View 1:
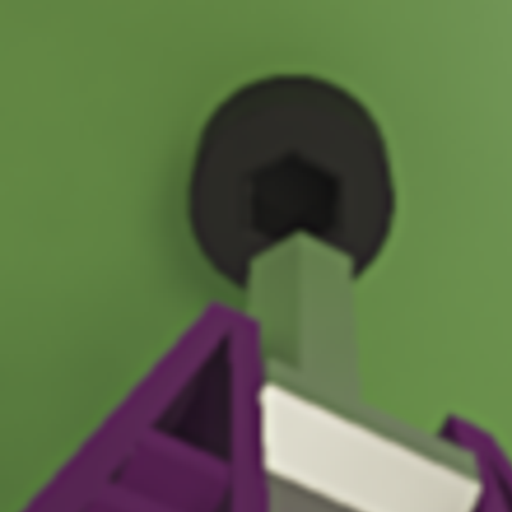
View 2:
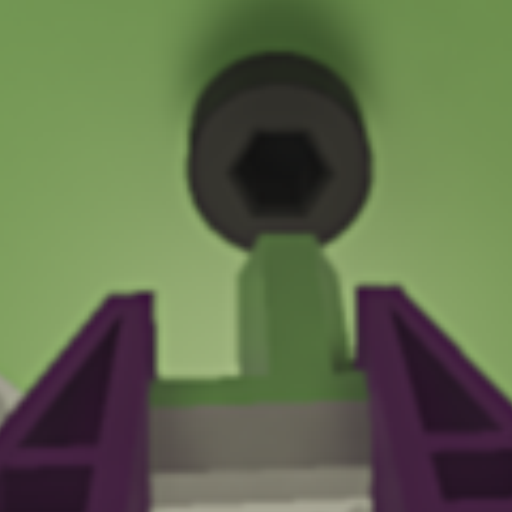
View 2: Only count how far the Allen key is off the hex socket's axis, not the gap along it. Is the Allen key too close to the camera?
No.

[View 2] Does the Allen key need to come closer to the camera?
Yes.

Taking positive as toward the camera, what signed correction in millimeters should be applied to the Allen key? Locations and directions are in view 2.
+1.4 mm
